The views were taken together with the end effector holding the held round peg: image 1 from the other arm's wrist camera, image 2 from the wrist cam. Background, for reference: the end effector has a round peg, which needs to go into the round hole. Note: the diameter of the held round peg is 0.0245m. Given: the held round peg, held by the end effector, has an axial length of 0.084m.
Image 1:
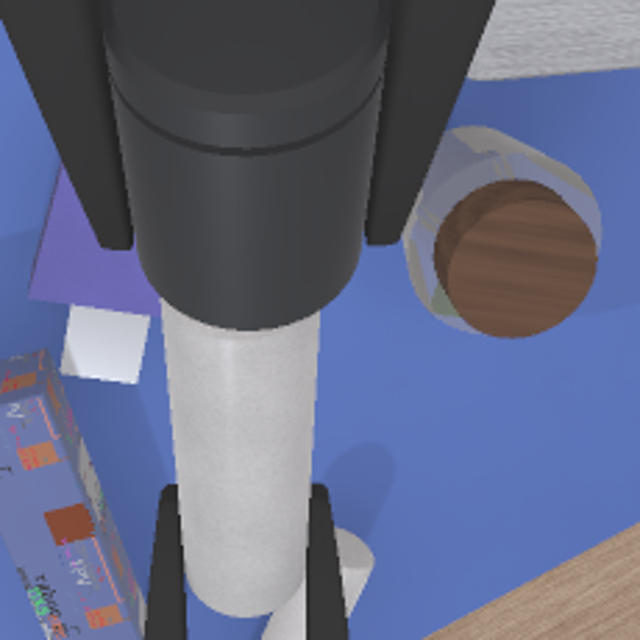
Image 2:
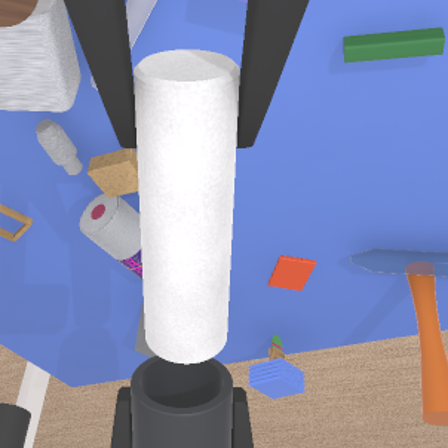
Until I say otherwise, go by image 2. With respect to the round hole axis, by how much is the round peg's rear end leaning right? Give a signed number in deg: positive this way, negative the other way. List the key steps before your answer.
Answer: Tip at (186, 336)
50 mm back along its center line: (186, 192)
If it were straight, that would be at (185, 178)
The difference has a component of 0.5 px right
At about 3.78 px/mm, that's 0.5 / 3.78 = 0.1 mm
Its rear end leans asin(0.1 / 50) = 0° that way
So: 0
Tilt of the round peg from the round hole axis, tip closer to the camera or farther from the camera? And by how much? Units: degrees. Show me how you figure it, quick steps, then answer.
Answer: If it were straight, the round peg would be seen about 57° from end-on
It's seen about 46° from end-on
Its rear end leans 57 - 46 = 11° closer to the camera, so its tip points farther from the camera
So: Farther, 11°
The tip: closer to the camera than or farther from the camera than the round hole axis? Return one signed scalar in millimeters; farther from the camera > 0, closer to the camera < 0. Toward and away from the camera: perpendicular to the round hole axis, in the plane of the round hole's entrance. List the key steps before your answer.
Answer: Image 2: tip at (186, 336), round hole at (181, 380)
Image 1: tip at (240, 274), round hole at (248, 236)
Let g be the gap along the axis, d the offset away from image 2's camera, and s the offset to the right in image 2
s ≈ 1.4 mm
In image 2 it looks 12.6 mm out along the axis: 0.8 g + 0.6 d = 12.6
In image 1 it looks 5.6 mm out along the axis: 0.59 g - 0.81 d = 5.6
Solving: g = 13.5 mm, d = 2.9 mm
So: +2.9
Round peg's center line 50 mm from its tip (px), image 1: (243, 468)
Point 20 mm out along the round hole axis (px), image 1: (250, 314)
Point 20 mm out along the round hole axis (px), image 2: (181, 323)
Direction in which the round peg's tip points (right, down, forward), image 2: [0.02, 0.85, 0.52]
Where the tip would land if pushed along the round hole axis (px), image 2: (186, 374)
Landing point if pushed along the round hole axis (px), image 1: (238, 219)
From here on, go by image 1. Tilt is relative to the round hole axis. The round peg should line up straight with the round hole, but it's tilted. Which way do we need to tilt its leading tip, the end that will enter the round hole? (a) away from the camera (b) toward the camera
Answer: b
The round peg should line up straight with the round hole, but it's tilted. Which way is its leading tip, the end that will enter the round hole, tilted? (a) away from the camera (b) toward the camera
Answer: a
